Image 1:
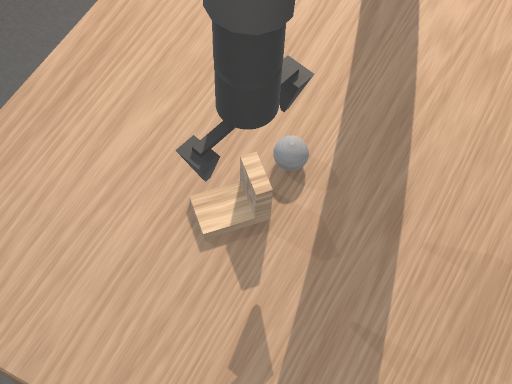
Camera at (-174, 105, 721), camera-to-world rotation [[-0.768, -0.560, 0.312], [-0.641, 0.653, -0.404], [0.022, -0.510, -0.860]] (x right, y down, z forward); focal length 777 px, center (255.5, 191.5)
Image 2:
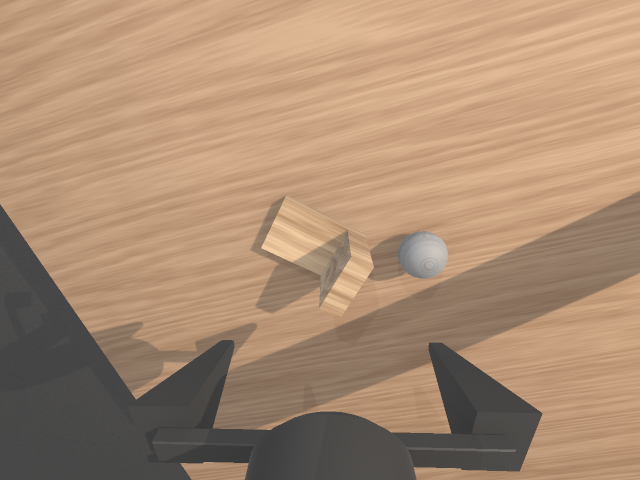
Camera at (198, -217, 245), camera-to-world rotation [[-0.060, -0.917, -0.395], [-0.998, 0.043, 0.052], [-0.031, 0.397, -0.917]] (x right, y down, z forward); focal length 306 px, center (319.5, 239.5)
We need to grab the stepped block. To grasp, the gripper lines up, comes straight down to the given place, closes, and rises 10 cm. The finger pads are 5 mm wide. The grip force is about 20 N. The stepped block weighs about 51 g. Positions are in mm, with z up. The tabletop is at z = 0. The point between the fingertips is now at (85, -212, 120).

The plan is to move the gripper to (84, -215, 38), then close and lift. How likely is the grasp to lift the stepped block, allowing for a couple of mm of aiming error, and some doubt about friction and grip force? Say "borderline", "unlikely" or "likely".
likely
